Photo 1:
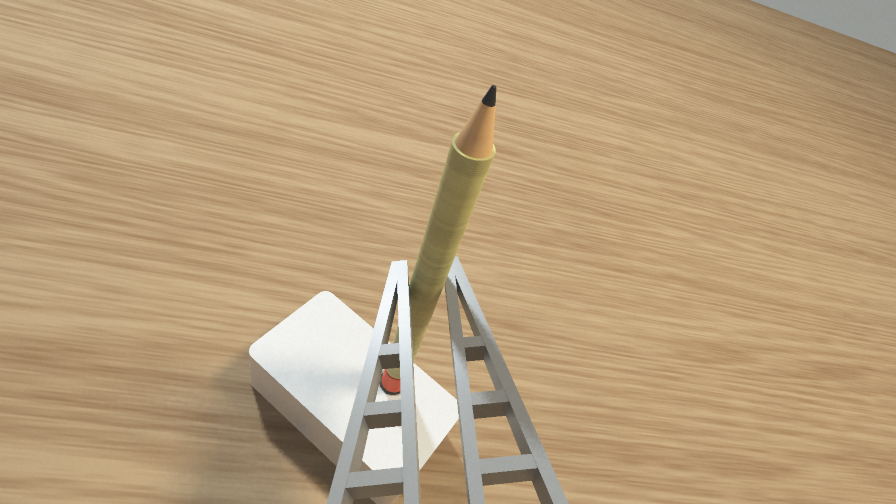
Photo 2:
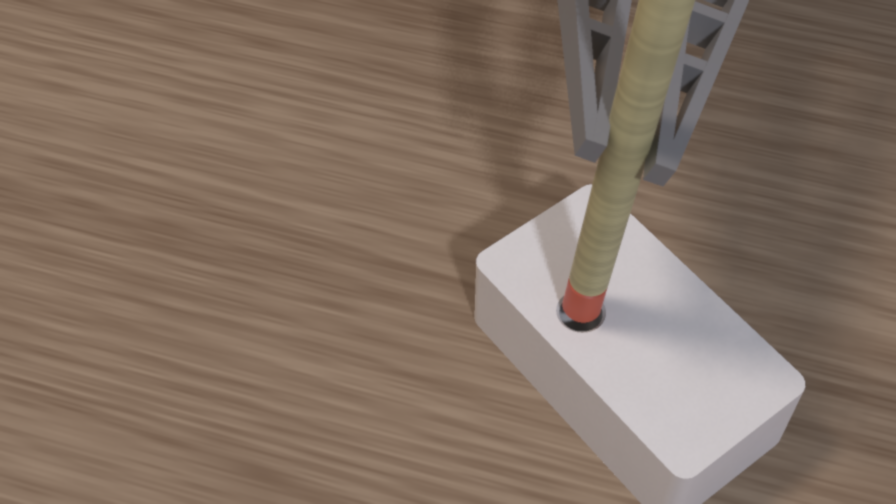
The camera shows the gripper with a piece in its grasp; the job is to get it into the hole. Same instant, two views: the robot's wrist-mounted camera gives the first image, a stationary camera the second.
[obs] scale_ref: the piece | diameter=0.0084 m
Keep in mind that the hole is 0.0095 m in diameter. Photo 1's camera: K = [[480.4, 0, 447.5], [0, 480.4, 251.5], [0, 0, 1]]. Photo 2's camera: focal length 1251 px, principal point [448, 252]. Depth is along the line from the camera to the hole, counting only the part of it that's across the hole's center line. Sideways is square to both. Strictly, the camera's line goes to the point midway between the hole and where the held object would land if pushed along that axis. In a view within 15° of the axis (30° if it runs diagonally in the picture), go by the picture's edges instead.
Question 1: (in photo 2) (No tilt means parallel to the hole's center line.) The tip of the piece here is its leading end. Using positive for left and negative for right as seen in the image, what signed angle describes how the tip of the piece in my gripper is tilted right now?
3°

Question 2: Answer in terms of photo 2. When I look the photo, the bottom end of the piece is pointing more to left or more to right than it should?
left
